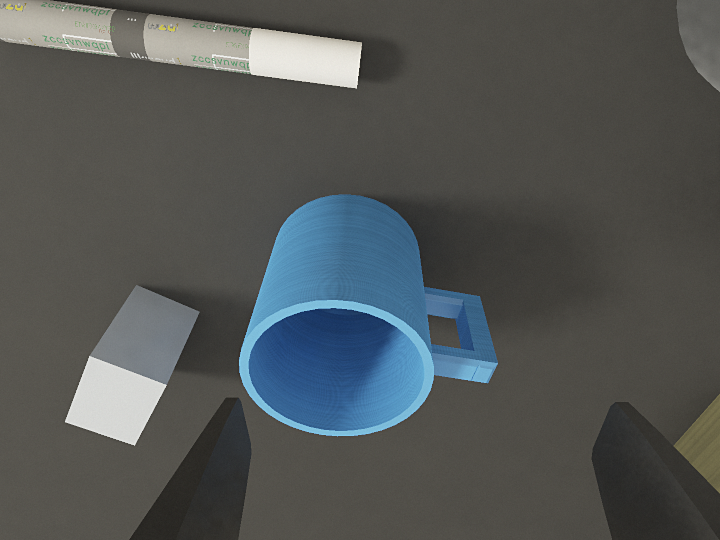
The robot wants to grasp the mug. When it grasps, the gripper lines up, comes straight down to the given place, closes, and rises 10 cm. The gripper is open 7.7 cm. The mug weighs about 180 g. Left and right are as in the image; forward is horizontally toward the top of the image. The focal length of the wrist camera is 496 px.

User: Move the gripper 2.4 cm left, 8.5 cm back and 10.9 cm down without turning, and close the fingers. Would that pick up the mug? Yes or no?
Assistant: Yes

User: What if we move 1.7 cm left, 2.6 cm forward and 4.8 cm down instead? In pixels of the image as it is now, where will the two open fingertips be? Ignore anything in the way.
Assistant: (209, 213) and (496, 213)

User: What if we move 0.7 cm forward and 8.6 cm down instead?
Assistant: (296, 209) and (516, 209)

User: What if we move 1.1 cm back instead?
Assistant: (252, 452) and (588, 457)

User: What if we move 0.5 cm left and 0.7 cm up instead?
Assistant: (217, 448) and (589, 454)
